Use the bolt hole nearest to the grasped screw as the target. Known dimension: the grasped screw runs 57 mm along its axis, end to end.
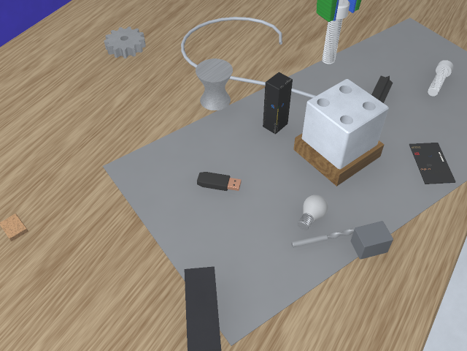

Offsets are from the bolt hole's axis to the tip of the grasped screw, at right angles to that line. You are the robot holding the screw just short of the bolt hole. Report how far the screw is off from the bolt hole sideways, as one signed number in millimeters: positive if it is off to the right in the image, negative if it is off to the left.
-2.1 mm
